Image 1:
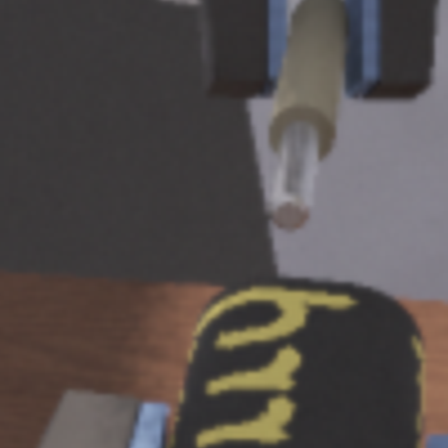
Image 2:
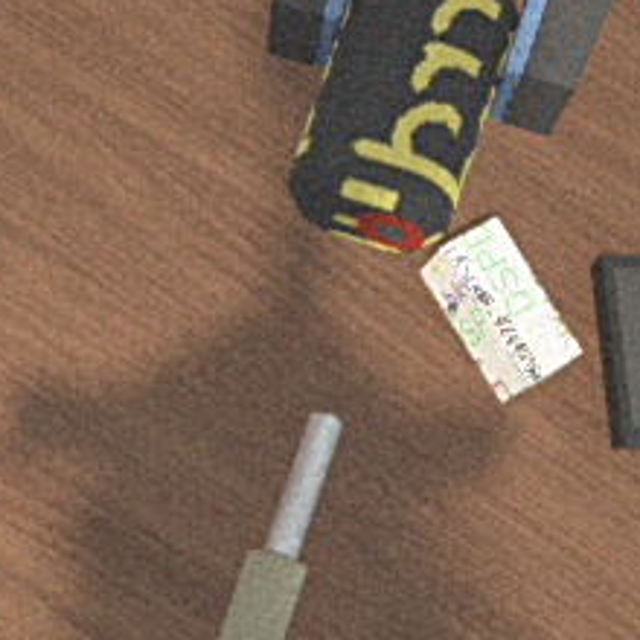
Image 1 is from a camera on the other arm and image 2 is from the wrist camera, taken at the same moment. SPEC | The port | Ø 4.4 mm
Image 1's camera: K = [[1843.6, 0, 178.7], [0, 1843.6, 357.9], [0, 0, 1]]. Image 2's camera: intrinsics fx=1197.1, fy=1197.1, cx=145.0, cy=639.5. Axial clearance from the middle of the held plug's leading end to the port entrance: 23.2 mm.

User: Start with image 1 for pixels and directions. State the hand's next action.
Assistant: It's lined up and straight, so guide it straight in.
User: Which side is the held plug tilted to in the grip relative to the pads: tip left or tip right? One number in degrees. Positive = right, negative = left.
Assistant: -11
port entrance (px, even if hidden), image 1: [268, 337]
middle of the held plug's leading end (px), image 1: [288, 215]
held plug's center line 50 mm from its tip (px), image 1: [320, 21]
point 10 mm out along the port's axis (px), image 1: [277, 280]
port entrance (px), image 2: [390, 231]
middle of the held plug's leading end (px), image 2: [327, 415]
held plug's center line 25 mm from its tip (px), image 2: [258, 616]
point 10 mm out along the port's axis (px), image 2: [363, 310]
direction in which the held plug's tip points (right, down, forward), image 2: [0.33, -0.94, 0.05]
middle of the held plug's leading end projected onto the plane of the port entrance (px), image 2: [390, 232]
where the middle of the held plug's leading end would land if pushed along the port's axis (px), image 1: [267, 338]
